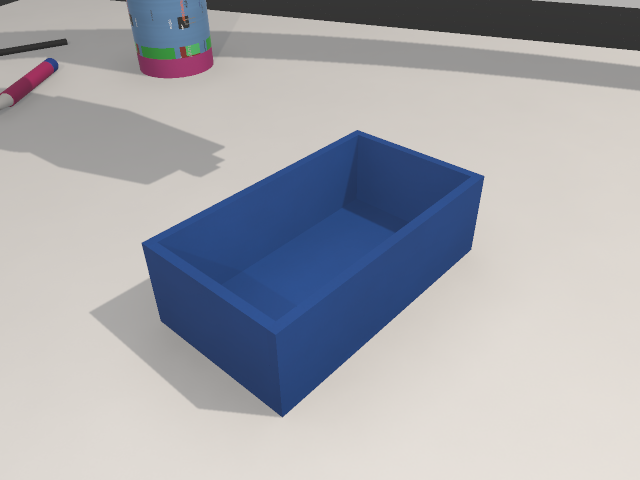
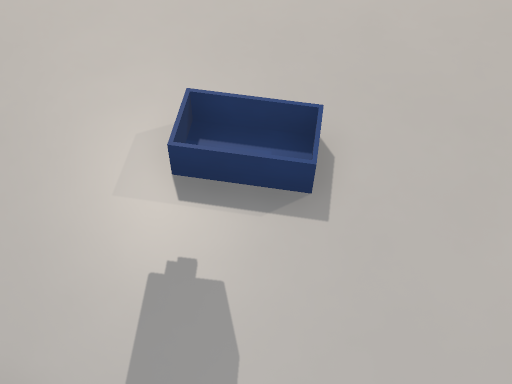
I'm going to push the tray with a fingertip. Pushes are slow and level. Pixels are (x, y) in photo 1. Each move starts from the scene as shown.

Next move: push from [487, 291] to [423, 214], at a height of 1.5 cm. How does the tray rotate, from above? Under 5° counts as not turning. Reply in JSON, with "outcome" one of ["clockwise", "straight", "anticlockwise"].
{"outcome": "anticlockwise"}

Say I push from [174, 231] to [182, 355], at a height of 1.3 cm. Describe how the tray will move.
It slides, and turns counterclockwise by about 30° (seen from above).

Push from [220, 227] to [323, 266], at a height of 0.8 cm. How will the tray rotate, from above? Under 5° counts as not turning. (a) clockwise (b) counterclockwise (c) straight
c

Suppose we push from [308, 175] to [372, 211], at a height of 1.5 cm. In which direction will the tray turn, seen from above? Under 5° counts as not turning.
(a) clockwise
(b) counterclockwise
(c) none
a

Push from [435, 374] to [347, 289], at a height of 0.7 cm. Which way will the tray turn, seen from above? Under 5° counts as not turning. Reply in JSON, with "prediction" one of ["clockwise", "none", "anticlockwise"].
{"prediction": "none"}

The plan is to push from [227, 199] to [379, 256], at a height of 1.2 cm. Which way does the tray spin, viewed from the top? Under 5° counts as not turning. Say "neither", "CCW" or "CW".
CW

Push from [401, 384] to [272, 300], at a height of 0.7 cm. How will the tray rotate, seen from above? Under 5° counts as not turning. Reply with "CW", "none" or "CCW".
CW

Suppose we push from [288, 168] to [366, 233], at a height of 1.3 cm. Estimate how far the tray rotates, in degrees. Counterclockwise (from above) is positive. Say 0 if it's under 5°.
-34

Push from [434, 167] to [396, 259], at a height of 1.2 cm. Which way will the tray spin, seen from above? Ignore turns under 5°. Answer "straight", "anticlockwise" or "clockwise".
clockwise
